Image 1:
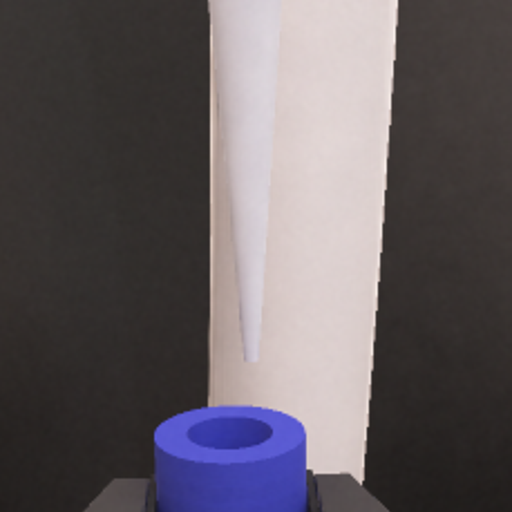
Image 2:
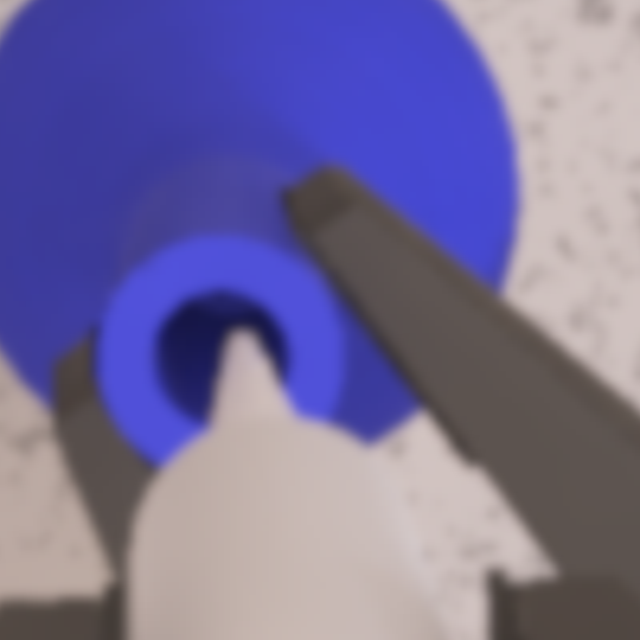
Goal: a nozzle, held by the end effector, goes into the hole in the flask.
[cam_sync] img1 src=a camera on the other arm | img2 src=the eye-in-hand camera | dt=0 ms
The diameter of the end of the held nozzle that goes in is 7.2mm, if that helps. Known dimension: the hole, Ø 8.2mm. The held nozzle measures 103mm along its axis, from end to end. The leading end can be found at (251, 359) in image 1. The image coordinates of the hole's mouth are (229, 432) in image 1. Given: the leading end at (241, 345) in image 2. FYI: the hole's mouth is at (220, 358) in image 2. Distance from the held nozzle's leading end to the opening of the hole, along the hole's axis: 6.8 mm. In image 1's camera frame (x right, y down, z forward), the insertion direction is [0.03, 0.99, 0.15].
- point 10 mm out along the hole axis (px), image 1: (226, 330)
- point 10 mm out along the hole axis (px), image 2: (218, 393)
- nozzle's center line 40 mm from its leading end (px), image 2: (275, 564)
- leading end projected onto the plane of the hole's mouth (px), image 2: (242, 323)
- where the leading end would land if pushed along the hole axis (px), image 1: (253, 428)

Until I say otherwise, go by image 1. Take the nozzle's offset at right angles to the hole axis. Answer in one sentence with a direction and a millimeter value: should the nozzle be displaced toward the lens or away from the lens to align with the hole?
It should be displaced 0.9 mm toward the lens.

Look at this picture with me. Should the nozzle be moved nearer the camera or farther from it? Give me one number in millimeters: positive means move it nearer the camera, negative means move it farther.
+0.9 mm

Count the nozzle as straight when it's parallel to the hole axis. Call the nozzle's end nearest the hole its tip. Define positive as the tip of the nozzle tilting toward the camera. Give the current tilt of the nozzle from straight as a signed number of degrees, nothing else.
-3

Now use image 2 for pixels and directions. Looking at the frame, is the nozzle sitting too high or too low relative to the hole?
Too high
